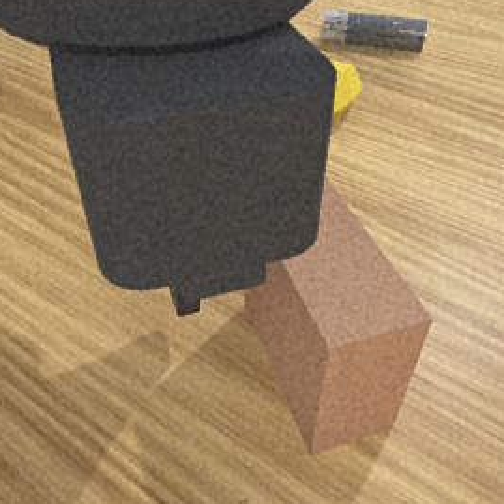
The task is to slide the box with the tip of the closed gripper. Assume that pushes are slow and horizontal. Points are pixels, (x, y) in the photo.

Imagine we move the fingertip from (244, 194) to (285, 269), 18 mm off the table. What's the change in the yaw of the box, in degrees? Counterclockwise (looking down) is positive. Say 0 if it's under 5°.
0
